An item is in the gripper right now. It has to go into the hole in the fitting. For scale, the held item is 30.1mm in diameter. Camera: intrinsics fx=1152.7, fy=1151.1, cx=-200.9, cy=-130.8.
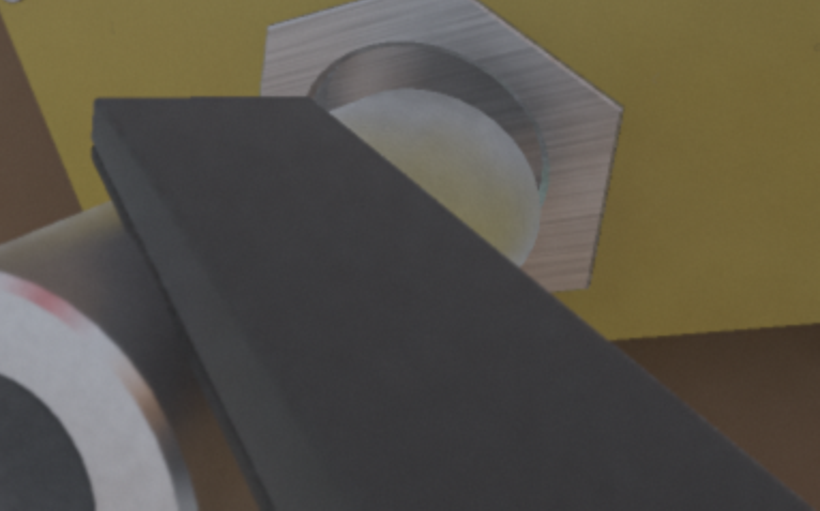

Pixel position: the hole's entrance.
(416, 150)
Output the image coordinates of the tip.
(421, 191)
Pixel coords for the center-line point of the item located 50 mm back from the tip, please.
(304, 272)
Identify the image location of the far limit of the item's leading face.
(369, 270)
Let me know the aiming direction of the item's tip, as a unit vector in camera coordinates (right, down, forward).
[0.67, 0.02, 0.74]
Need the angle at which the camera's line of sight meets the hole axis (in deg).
24°
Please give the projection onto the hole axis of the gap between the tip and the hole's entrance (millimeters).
14.2 mm
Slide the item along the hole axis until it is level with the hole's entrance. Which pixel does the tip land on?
(440, 158)
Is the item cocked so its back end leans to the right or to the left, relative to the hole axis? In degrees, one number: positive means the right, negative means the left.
-7
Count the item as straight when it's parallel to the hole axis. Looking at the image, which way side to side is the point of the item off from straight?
Right
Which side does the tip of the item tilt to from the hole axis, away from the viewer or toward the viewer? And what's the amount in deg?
Away, 8°
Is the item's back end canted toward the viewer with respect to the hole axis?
Yes
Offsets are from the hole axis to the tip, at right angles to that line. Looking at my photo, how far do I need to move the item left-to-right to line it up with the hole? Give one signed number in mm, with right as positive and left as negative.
-3.3 mm
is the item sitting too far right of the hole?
yes
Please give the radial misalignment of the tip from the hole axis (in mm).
3.4 mm
